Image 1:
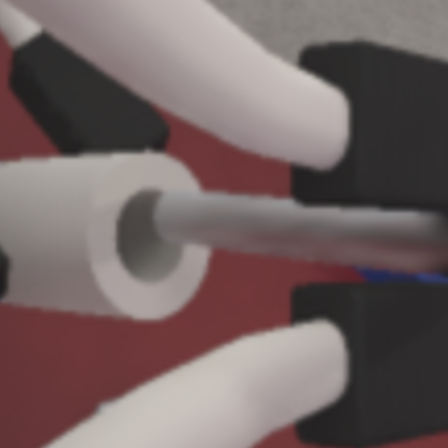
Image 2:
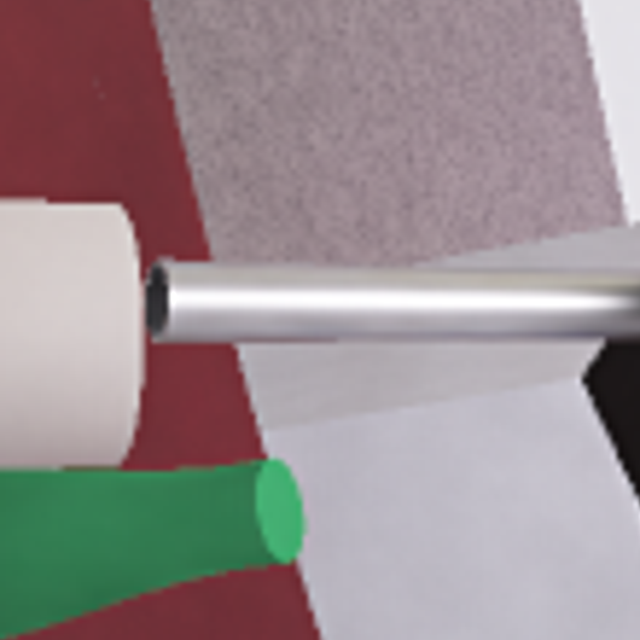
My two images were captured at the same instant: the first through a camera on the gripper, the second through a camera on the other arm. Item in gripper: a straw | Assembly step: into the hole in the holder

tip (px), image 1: (173, 215)
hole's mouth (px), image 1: (150, 236)
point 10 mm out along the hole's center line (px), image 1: (203, 237)
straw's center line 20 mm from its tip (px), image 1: (296, 229)
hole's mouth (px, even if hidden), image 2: (111, 334)
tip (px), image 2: (156, 301)
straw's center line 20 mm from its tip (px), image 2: (446, 303)
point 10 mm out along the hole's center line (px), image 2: (266, 334)
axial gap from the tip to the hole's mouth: 2.6 mm
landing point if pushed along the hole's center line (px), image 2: (114, 300)
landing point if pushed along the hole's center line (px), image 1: (160, 215)
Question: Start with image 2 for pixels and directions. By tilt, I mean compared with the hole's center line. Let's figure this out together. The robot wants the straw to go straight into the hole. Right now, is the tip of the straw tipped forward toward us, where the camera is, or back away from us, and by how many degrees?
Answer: Forward toward us, 4 degrees.
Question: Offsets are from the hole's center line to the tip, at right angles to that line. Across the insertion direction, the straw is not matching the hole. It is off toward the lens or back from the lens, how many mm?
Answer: Toward the lens, 0.9 mm.
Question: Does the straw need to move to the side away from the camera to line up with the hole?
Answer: Yes
